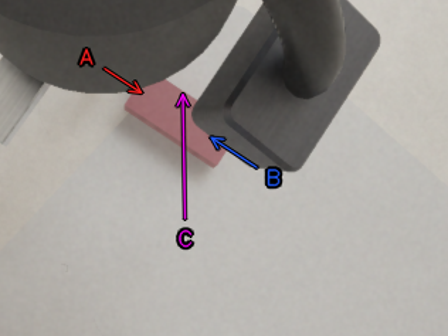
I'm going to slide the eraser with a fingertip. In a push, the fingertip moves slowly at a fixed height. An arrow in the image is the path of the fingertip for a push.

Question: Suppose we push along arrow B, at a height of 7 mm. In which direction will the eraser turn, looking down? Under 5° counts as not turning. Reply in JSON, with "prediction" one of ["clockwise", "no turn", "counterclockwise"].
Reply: {"prediction": "no turn"}
